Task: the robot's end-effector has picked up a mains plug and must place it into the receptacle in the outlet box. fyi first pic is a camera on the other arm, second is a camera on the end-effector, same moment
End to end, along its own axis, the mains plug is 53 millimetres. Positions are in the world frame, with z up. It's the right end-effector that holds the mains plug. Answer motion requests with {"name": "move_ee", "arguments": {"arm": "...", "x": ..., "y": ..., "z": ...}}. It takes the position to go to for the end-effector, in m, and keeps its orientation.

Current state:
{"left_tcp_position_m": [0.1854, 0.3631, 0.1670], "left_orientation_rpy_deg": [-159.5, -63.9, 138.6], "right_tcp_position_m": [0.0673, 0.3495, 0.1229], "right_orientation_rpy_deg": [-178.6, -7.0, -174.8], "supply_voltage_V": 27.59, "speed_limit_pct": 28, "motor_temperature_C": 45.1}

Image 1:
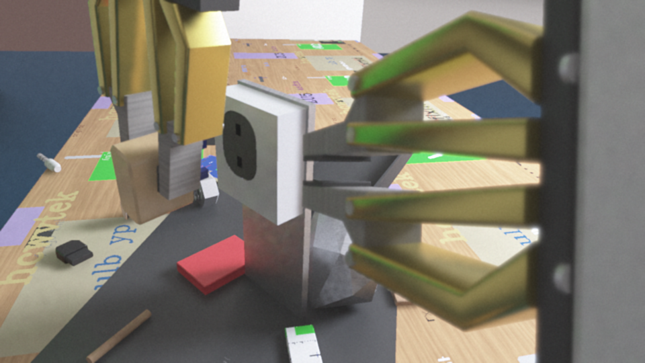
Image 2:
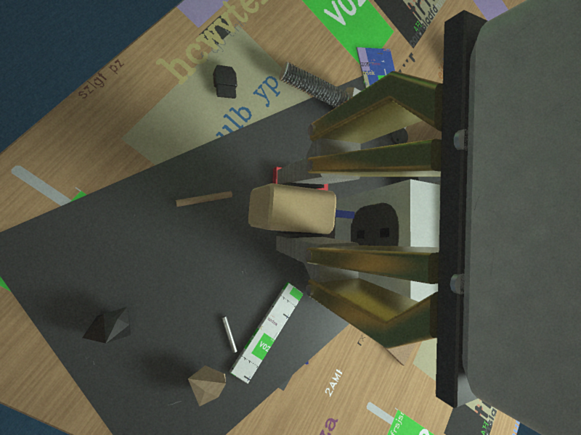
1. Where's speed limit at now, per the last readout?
28%
